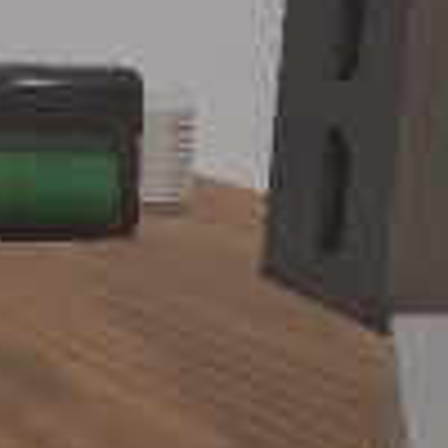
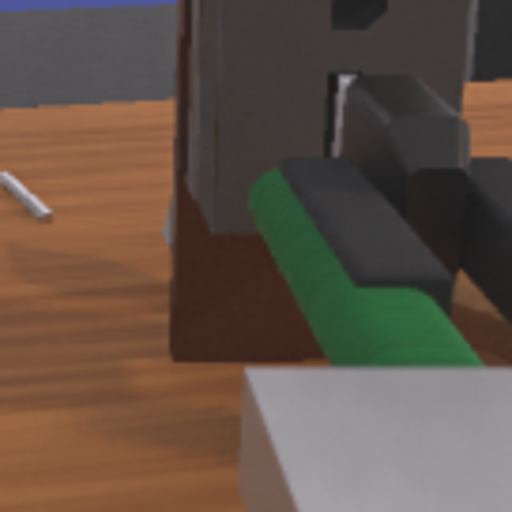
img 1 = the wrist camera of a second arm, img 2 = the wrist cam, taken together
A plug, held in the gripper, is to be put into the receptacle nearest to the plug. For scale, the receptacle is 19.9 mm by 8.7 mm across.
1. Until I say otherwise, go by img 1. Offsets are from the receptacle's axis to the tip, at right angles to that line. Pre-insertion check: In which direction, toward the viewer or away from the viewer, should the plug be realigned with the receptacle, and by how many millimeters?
Toward the viewer, 3.8 mm
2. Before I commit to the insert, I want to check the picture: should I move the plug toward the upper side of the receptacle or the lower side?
Move it toward the lower side in the picture.
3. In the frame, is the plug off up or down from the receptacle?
up
